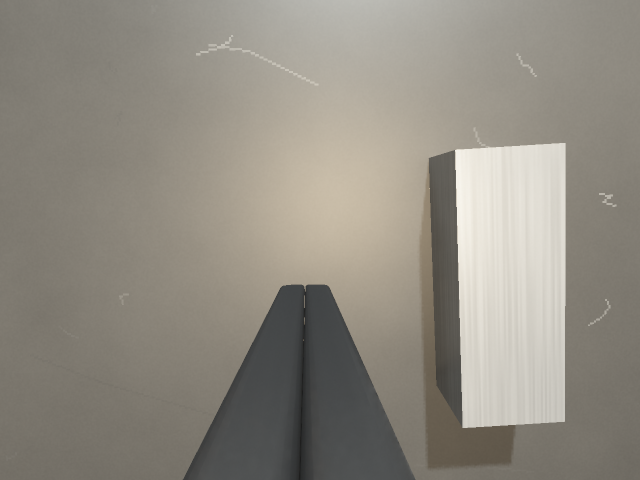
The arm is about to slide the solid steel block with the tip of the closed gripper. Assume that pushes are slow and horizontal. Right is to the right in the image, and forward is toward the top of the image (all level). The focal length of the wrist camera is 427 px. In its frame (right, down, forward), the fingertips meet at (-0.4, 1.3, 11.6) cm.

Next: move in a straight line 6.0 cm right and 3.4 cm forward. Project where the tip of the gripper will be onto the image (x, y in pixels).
(531, 162)

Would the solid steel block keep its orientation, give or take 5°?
No.

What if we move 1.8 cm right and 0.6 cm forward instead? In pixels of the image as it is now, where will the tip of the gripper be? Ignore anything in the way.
(372, 265)

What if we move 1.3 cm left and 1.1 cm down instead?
(262, 280)

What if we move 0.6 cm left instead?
(283, 289)
